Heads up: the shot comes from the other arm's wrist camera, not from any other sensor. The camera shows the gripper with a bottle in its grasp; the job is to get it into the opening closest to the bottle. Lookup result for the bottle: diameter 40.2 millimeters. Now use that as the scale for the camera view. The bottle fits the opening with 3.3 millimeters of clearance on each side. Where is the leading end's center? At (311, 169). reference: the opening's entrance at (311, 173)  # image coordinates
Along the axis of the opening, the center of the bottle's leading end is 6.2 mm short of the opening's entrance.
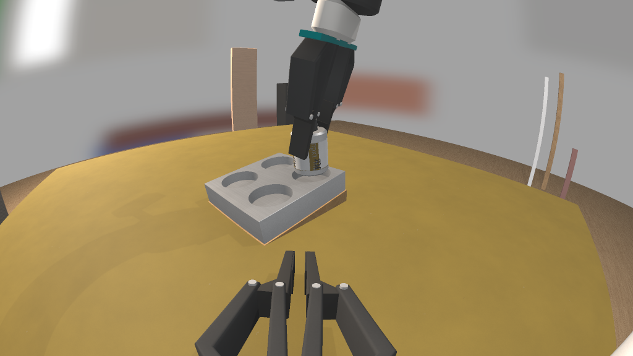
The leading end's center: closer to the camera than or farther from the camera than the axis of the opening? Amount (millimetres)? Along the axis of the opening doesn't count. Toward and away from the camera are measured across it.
Hard to tell from this view: somewhere between 10.0 mm closer and 2.0 mm farther. A closer look or another angle would help.

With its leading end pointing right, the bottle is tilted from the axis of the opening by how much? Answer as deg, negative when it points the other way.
0

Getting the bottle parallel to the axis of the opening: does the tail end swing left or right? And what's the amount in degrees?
0 deg
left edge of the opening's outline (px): (291, 174)
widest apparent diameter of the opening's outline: 39 px
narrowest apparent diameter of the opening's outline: 16 px
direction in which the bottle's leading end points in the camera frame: [0.06, 0.90, 0.44]
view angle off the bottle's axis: 66 deg
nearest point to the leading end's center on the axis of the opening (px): (310, 168)
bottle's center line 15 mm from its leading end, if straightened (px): (310, 157)
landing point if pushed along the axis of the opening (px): (311, 174)
